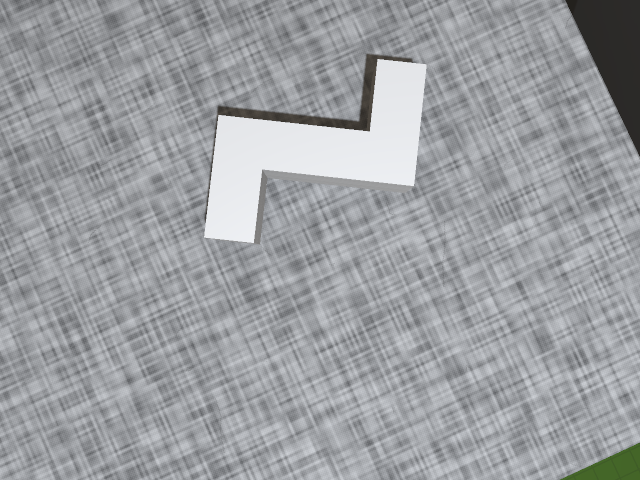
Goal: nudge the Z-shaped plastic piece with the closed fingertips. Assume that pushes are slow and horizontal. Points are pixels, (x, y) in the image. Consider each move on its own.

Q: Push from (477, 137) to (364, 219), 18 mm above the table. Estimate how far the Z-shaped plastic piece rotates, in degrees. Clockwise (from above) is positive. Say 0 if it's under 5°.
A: 23

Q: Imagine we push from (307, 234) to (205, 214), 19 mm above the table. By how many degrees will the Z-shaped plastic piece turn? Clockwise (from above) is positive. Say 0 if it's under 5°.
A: 20

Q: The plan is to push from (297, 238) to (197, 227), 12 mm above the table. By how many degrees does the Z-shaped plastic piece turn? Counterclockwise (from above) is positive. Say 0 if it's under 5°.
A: -23

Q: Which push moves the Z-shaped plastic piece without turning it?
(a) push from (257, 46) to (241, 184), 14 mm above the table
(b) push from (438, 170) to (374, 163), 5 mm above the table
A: (b)
